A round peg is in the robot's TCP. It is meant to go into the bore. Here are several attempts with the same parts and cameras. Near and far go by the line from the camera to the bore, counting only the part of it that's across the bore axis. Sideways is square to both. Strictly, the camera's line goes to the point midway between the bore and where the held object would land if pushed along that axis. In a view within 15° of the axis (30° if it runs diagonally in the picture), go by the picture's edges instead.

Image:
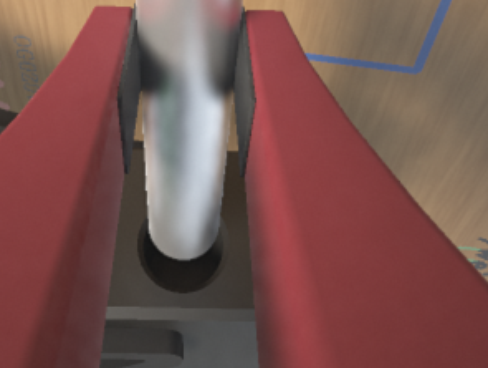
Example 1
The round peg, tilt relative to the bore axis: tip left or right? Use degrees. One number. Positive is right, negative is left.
0
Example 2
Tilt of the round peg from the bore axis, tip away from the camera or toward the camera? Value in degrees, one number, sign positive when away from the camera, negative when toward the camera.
0

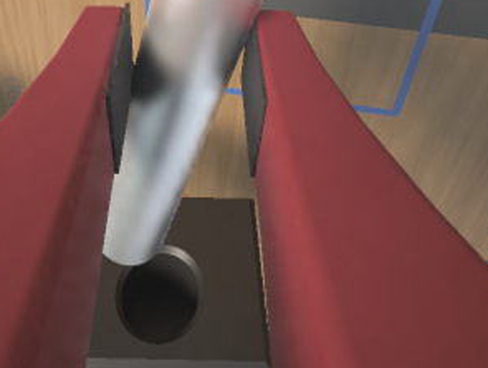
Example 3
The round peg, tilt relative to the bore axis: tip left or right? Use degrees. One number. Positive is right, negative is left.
-13
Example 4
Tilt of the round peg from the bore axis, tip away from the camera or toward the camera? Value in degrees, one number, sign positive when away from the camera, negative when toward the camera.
3

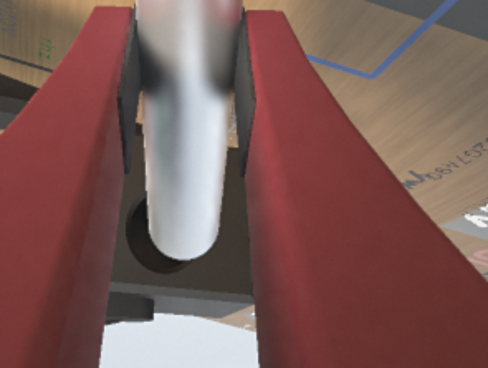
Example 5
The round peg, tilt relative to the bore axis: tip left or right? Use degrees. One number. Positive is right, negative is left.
13
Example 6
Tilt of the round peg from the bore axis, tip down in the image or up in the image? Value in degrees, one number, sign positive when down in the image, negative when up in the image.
13

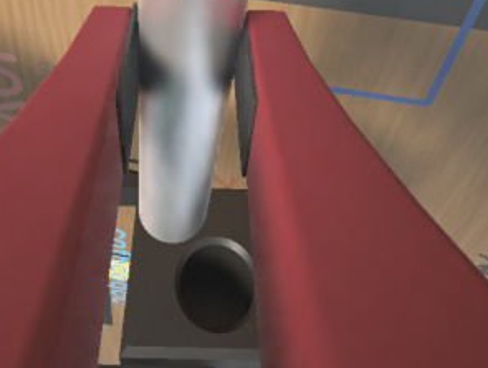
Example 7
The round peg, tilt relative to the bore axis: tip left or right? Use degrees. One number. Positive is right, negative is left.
-2
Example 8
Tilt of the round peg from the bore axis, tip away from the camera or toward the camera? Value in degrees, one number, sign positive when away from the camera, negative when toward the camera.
2

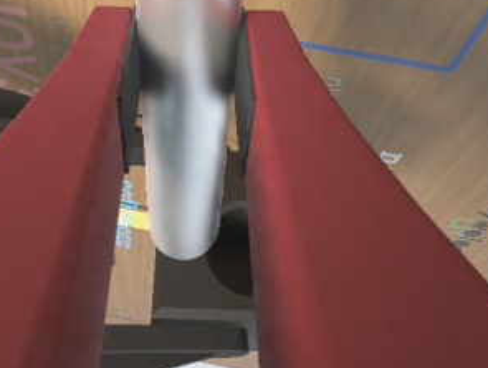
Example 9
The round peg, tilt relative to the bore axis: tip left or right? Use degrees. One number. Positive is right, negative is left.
5
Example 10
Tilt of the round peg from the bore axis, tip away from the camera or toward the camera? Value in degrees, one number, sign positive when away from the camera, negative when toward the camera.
-6

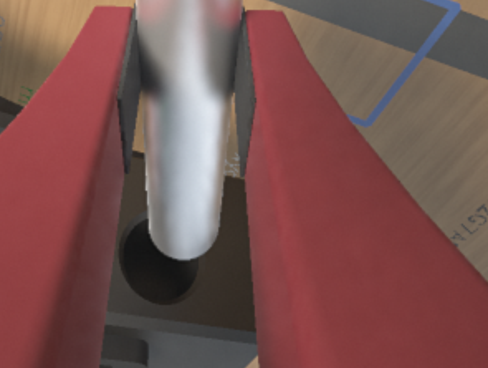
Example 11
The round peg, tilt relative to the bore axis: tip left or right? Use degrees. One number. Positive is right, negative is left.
13
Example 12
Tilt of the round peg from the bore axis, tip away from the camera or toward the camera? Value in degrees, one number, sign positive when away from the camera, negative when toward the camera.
9
